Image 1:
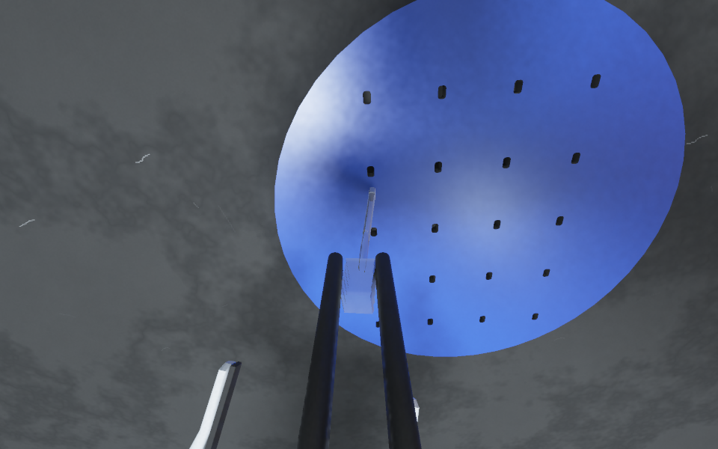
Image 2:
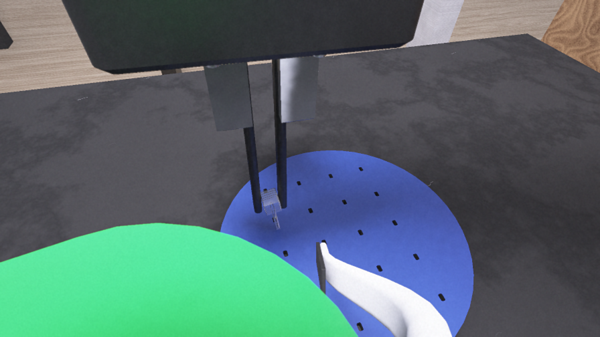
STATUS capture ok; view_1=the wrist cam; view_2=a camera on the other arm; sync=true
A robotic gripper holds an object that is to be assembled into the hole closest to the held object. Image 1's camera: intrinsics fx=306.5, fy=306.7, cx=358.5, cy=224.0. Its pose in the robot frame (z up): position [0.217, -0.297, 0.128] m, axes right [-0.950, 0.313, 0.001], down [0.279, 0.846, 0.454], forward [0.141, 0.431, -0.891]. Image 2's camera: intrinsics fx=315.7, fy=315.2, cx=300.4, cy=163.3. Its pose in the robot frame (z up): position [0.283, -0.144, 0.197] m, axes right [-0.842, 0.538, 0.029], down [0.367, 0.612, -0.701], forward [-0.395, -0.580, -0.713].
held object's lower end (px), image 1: (372, 190)
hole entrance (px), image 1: (370, 171)
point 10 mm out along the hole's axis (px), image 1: (371, 179)
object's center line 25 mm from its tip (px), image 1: (366, 232)
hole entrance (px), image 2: (274, 219)
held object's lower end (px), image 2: (278, 227)
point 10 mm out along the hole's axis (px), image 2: (274, 211)
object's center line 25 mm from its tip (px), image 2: (274, 215)
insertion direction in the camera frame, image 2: [-0.03, 0.70, 0.71]
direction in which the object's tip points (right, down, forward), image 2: [0.02, 0.47, 0.88]
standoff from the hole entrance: 1.6 mm
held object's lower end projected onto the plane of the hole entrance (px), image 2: (278, 228)
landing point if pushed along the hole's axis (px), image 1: (372, 189)
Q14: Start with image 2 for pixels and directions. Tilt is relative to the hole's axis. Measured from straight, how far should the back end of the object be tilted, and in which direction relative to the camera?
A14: 16°, away from the camera
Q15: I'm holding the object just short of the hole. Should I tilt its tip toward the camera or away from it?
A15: Toward the camera.
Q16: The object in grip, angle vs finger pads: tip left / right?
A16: right
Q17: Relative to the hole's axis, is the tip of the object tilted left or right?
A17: right
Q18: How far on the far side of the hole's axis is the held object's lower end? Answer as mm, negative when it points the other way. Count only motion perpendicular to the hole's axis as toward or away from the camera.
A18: -7.4
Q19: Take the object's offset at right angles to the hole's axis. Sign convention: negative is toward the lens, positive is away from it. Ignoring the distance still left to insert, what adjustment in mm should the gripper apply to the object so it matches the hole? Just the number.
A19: 7.4
